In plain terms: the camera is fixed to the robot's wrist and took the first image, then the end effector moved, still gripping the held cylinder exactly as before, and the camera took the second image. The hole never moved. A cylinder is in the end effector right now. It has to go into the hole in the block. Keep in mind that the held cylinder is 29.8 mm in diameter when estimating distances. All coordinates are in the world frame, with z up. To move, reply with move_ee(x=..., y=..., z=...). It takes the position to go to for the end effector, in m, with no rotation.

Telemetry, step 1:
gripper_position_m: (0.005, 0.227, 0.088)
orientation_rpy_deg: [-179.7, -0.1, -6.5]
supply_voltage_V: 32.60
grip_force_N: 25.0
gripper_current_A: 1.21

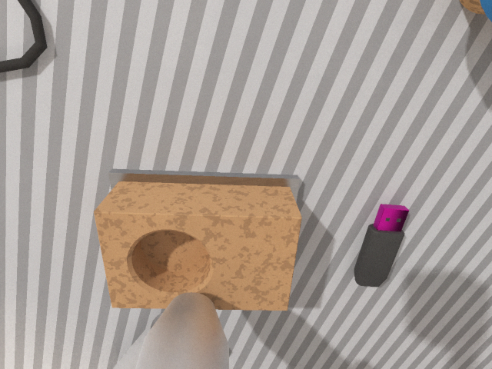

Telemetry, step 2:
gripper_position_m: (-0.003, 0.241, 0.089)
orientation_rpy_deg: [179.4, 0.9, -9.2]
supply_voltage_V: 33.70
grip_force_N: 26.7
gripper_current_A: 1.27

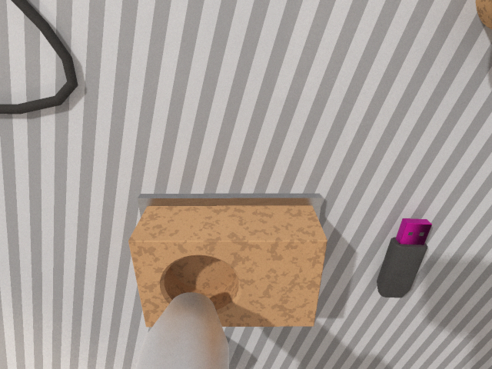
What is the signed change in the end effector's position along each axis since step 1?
(-0.008, 0.014, 0.001)
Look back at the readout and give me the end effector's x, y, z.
(-0.003, 0.241, 0.089)
